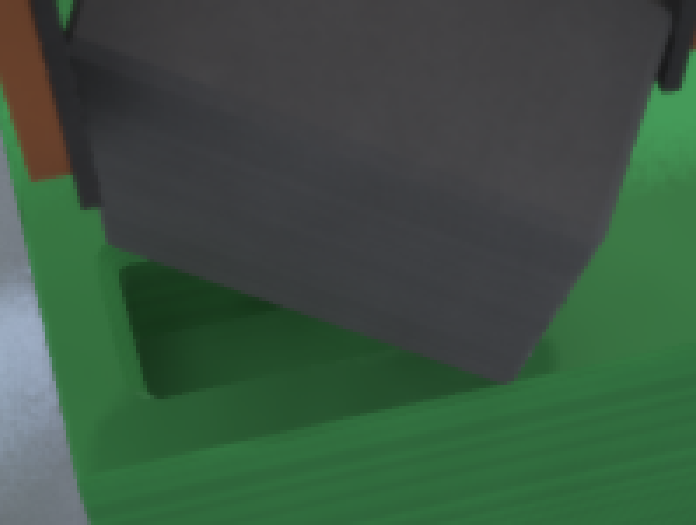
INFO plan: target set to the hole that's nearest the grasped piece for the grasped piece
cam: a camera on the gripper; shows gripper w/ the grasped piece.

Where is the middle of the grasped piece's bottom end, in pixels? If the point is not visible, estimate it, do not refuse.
(339, 227)

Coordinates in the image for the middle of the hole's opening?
(329, 275)

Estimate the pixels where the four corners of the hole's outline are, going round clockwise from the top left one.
(111, 252), (496, 173), (553, 299), (146, 386)

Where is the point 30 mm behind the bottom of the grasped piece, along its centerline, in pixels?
(369, 55)

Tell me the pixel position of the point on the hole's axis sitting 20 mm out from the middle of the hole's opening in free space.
(317, 95)

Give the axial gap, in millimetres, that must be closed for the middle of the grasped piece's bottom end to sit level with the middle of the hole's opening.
8.4 mm

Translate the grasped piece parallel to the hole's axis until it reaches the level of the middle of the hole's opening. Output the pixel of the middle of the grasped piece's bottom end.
(342, 296)

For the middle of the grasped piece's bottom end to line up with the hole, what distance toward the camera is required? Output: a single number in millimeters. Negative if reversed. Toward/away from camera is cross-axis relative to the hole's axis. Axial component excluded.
-3.2

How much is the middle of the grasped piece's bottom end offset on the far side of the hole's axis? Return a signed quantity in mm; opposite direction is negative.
-3.2

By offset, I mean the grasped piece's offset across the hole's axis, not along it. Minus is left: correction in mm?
-1.3 mm

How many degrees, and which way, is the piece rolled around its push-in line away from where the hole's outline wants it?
31° clockwise.

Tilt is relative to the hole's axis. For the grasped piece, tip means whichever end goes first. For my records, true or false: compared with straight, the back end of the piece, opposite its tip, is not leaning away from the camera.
True

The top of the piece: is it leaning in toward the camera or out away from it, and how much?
In toward the camera, 28 degrees
